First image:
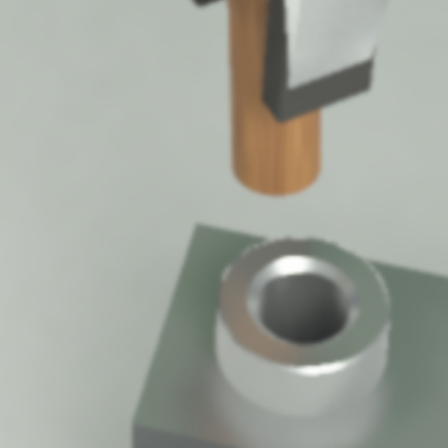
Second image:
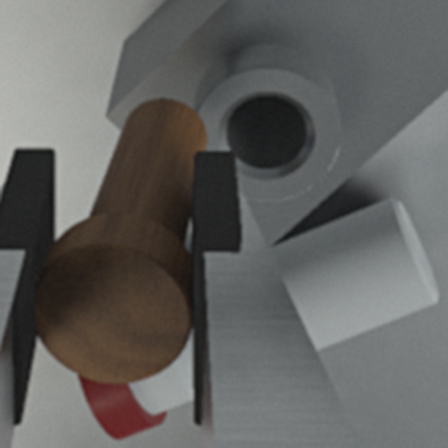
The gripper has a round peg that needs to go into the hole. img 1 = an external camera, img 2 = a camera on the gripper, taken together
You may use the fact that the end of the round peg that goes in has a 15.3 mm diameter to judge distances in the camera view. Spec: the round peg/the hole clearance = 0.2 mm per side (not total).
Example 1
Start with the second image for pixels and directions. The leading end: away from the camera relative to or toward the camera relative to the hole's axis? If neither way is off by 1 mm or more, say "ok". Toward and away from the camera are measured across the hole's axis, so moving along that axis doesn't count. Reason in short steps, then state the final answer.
The second image: leading end at (164, 137), hole at (266, 136)
The first image: leading end at (276, 164), hole at (303, 301)
Let g be the gap along the axis, d the offset away from the second image's camera, and s the offset to the right in the second image
s ≈ -18.7 mm
In the second image it looks -0.8 mm out along the axis: 0.45 g + 0.89 d + 0.08 s = -0.8
In the first image it looks 22.1 mm out along the axis: 0.65 g - 0.41 d - 0.64 s = 22.1
Solving: g = 12.2 mm, d = -5.4 mm
So: toward
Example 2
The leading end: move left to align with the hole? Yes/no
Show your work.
Leading end at (164, 137), hole at (266, 136)
Gap along the axis ≈ 12.2 mm
Pushed straight in, it lands at (168, 108)
Its miss has a component of 98.8 px left
Scale that way ≈ 5.29 px/mm
Offset = 98.8 / 5.29 = 18.7 mm
So: no
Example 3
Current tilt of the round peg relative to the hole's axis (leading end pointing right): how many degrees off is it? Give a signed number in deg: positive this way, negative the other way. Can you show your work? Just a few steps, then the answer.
Leading end at (164, 137)
50 mm back along its center line: (115, 301)
If it were straight, that would be at (143, 303)
The difference has a component of 28.2 px left
At about 7.33 px/mm, that's 28.2 / 7.33 = 3.8 mm
Its back end leans asin(3.8 / 50) = 4° that way, so its leading end points right
So: 4
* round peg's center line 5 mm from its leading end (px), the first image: (276, 142)
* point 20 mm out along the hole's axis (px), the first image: (307, 219)
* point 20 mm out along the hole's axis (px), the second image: (269, 188)
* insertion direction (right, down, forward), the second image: [-0.01, -0.31, 0.95]
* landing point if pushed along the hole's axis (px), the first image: (274, 213)
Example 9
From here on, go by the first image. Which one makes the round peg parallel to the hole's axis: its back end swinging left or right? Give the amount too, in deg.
2° right
